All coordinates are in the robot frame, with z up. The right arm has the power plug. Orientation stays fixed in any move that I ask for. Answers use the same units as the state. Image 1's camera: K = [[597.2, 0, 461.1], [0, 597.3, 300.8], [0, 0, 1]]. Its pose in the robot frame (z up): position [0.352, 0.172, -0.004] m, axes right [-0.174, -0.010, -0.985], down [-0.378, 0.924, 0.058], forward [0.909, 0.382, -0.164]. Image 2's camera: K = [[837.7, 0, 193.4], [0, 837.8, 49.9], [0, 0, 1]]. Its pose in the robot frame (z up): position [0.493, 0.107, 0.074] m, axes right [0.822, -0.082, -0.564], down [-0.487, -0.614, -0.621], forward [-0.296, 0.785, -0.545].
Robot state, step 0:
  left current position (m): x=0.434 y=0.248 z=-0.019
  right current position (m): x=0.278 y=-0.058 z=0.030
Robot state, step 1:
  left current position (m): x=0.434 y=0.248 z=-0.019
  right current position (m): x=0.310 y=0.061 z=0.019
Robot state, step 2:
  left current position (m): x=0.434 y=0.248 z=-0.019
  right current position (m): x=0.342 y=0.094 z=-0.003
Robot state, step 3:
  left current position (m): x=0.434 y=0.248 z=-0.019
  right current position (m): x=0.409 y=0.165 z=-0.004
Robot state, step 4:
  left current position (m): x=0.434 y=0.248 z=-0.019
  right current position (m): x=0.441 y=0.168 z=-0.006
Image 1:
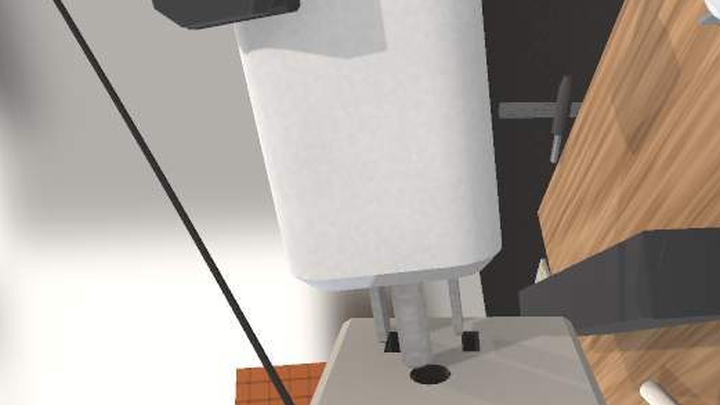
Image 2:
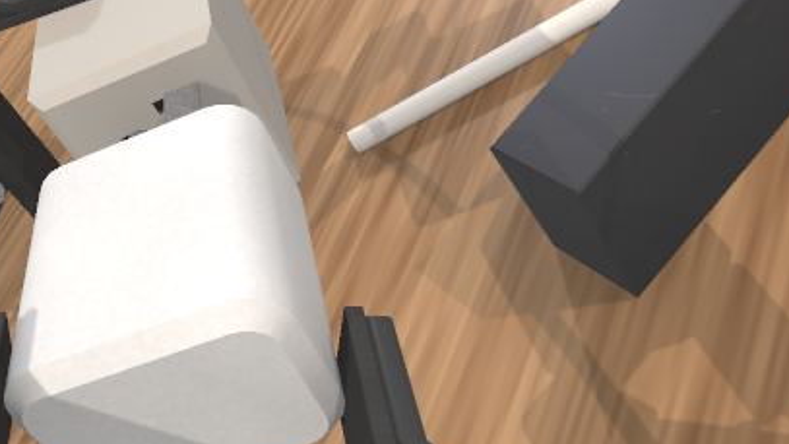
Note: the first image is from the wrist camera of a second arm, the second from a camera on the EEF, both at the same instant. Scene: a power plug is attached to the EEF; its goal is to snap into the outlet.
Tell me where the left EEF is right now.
x=0.434 y=0.248 z=-0.019

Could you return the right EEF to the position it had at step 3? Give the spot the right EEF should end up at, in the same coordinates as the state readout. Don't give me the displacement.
x=0.409 y=0.165 z=-0.004

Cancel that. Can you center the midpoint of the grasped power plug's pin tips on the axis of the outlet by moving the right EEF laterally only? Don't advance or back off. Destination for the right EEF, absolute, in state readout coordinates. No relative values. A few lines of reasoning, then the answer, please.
Now at x=0.441 y=0.168 z=-0.006
Move by x=-0.002 y=0.000 z=-0.002
x: 0.441 - 0.002 = 0.439
y: 0.168 + 0.000 = 0.168
z: -0.006 - 0.002 = -0.008
Answer: x=0.439 y=0.168 z=-0.008
